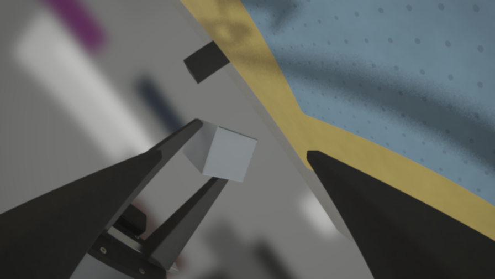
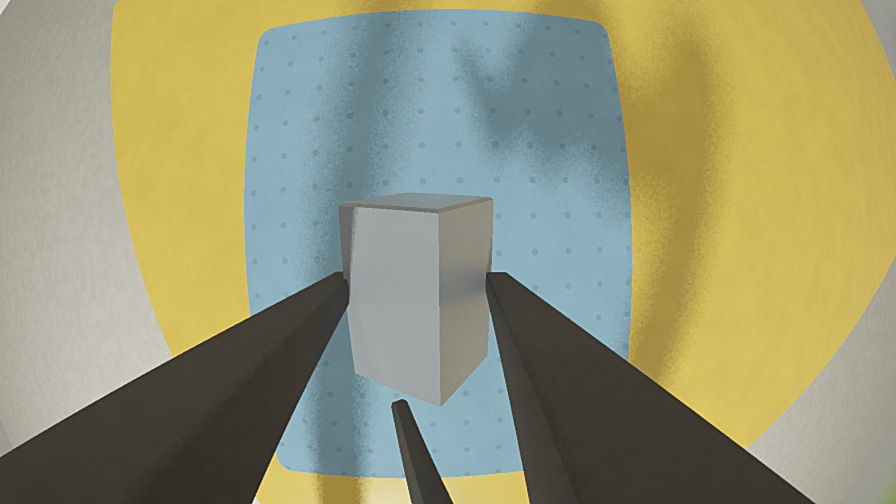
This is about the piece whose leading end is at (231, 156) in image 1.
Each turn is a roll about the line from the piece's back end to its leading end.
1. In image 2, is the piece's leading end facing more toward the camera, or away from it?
Away
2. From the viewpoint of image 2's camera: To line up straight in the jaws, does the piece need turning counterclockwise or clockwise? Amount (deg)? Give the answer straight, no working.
Counterclockwise, 30 degrees
